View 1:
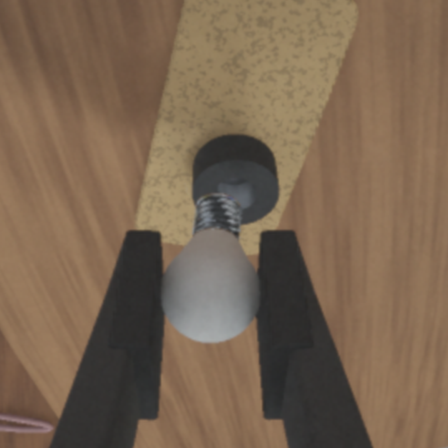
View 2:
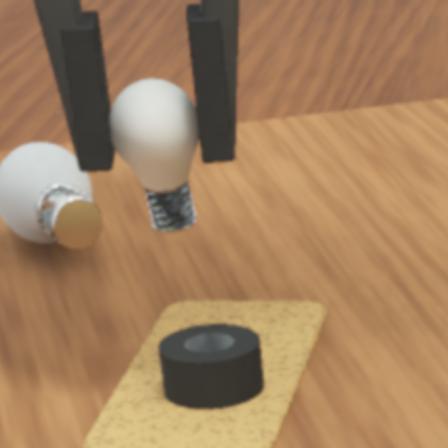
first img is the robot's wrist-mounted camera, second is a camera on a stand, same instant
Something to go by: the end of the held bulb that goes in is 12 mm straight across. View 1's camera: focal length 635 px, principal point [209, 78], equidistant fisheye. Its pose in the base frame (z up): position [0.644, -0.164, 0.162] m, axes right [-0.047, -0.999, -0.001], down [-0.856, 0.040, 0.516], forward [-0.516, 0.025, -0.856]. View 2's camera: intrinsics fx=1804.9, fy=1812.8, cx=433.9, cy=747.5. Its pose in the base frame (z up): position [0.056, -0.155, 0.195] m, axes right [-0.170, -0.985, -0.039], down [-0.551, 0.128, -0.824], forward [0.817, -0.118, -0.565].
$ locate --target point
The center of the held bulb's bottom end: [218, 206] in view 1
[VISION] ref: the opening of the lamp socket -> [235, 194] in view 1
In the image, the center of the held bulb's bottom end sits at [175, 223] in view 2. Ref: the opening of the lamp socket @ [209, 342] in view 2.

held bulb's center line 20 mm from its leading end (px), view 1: [212, 271]
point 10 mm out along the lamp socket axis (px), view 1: [236, 216]
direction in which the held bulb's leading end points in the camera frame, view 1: [0.08, -0.62, 0.78]
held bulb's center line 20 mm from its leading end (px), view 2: [159, 150]
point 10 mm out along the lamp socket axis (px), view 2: [205, 306]
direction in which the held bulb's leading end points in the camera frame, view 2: [0.10, 0.74, 0.67]
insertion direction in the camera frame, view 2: [0.04, 0.82, 0.56]
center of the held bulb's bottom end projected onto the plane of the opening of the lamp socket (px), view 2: [186, 318]
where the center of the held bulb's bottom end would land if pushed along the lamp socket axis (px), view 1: [217, 145]
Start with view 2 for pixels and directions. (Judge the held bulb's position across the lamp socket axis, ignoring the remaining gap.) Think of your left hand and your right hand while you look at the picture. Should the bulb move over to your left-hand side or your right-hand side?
It should move over to the right-hand side.
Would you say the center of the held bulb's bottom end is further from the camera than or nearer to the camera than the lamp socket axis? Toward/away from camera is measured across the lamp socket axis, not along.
further
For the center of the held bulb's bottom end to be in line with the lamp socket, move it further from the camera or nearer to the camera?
nearer
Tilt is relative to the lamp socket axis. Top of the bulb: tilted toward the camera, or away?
Toward
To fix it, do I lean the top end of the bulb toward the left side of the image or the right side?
Right side
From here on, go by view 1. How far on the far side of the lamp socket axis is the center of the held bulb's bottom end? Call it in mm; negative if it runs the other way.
-19.1
